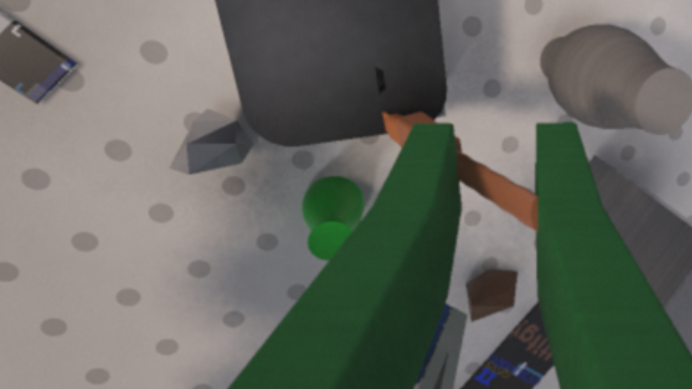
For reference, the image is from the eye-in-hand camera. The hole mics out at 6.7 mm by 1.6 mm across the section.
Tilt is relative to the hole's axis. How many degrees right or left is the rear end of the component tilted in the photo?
16° right.

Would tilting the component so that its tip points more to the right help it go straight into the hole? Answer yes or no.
yes

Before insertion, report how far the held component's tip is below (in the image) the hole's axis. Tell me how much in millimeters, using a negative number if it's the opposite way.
11.1

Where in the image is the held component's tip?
(385, 120)

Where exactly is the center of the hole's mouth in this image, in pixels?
(381, 80)

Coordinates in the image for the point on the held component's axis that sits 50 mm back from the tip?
(476, 176)

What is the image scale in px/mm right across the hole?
3.9

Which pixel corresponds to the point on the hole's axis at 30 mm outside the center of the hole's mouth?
(388, 107)

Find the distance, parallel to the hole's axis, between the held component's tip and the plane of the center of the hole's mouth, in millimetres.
Unclear from nearly end-on: roughly 0 to 8 mm. A look from the side would help.

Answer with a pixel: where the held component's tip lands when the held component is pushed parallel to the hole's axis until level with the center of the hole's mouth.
(385, 120)

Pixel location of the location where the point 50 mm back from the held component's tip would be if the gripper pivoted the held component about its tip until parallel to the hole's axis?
(403, 193)

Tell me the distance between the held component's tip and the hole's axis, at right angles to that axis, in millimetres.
11.1 mm
